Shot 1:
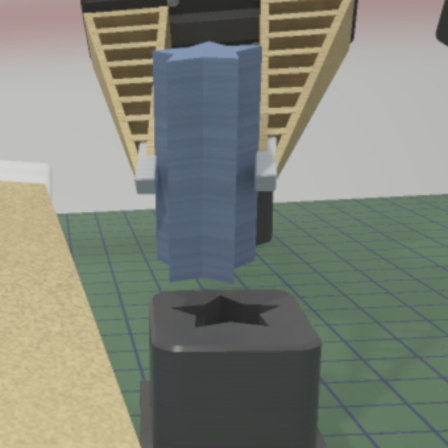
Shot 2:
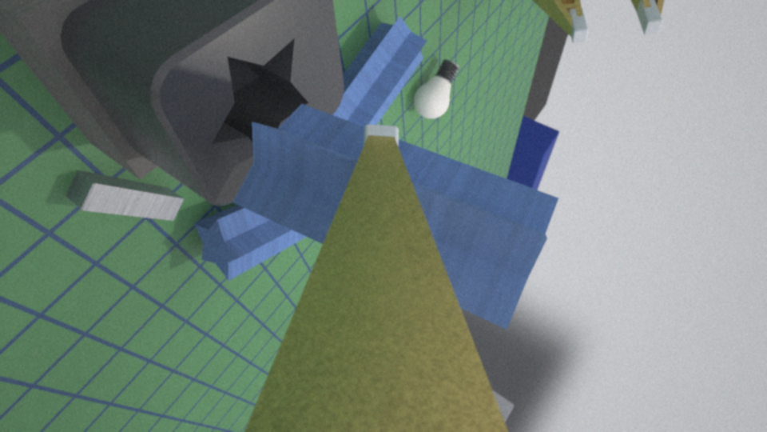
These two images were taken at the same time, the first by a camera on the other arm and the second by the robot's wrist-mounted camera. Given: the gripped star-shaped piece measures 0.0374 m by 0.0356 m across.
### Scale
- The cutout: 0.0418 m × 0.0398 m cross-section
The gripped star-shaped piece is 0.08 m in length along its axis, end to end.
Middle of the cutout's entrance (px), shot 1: (226, 311)
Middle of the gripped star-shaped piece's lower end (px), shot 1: (204, 266)
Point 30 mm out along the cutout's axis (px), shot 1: (227, 232)
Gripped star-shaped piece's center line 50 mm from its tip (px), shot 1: (204, 137)
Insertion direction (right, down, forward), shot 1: [0.06, 0.95, 0.30]
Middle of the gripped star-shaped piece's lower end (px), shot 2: (275, 161)
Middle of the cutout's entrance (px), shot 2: (264, 102)
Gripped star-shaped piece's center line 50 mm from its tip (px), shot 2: (424, 224)
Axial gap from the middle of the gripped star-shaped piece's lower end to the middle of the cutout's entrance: 15 mm
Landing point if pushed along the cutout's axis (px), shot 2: (242, 142)
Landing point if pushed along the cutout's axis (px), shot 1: (203, 302)
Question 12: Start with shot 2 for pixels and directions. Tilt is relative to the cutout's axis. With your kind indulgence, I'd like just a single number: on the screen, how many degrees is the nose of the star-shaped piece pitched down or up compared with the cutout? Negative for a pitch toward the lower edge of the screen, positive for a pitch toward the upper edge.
-7°
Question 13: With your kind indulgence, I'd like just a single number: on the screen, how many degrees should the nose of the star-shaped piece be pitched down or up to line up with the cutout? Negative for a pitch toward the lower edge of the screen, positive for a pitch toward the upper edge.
+7°
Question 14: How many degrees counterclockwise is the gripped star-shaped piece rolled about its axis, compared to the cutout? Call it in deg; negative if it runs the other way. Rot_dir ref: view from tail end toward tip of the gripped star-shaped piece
-8
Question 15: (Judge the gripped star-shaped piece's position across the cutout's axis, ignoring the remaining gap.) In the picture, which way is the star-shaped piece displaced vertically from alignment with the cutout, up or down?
Down
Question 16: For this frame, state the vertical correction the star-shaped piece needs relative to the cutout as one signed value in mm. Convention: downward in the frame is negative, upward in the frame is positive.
+14 mm
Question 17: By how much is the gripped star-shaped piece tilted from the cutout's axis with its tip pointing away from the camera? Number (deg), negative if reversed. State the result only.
-5
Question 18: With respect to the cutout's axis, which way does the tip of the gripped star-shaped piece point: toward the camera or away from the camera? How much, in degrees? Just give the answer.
Toward, 5 deg
